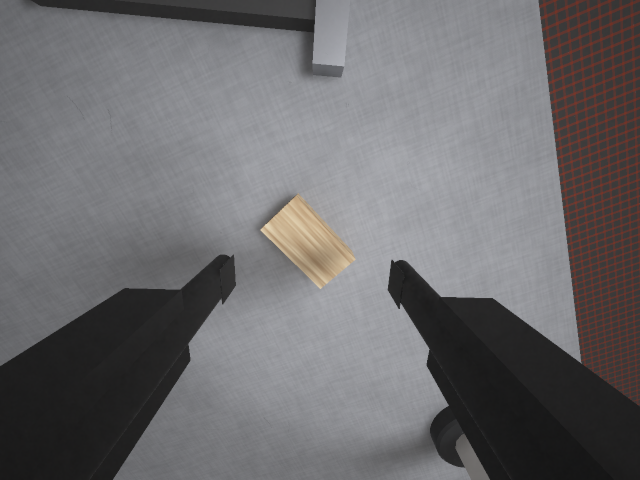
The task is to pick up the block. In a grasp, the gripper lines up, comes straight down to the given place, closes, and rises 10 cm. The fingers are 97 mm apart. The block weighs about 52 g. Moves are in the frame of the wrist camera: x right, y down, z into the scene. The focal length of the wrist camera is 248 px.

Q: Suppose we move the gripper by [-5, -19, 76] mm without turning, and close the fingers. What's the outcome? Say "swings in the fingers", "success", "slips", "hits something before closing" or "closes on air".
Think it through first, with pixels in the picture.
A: Open fingertips: [257, 240] and [361, 243]
Their height above the table: 17 mm
Way in: clear.
The fingers overlap it by 8 mm from their tips.
Width at the pads: 71 mm
Once gripped, the pads press on it about 10° from head-on.
Weight: about 52 g
Center of mass: [309, 241], 1 mm horizontally from the middle of where it's gripped
The pads can hold that.
Answer: success

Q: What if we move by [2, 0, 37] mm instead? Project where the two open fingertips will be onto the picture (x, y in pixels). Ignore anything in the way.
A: [253, 264] and [378, 268]

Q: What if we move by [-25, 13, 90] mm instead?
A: [241, 272] and [339, 275]
